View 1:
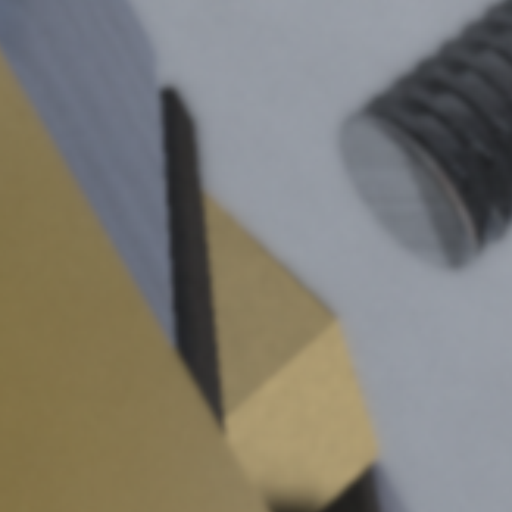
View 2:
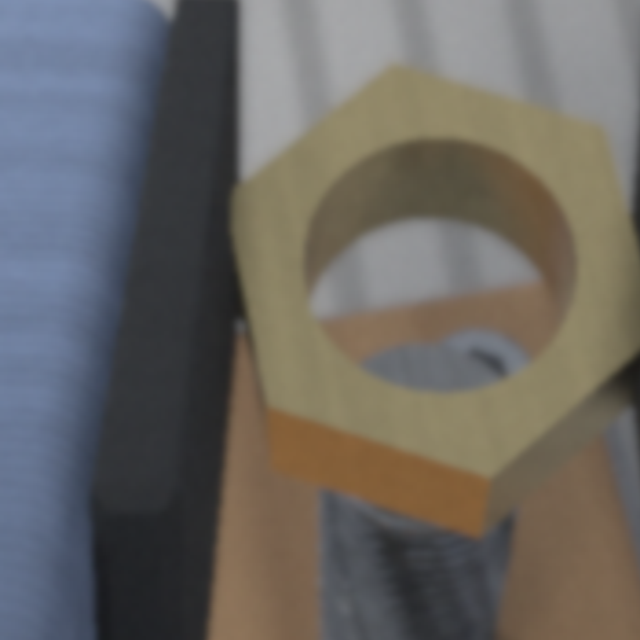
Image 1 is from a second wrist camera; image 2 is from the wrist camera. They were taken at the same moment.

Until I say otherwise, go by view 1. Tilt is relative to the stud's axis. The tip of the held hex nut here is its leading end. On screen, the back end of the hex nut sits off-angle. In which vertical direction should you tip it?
Up
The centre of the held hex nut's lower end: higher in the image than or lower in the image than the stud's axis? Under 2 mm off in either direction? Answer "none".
none
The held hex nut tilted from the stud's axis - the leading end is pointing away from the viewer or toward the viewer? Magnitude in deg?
5° away
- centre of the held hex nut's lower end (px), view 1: (248, 317)
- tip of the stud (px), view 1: (399, 197)
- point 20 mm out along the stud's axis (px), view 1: (8, 504)
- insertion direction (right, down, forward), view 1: [0.78, -0.59, 0.20]
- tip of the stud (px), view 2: (424, 432)
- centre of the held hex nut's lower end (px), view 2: (432, 338)
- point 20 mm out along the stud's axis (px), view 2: (447, 162)
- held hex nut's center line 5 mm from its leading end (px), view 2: (438, 283)
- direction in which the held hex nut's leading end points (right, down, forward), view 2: [0.01, 0.42, 0.91]
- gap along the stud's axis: 8 mm
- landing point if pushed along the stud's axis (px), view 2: (424, 433)
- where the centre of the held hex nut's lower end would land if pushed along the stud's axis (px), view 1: (400, 197)
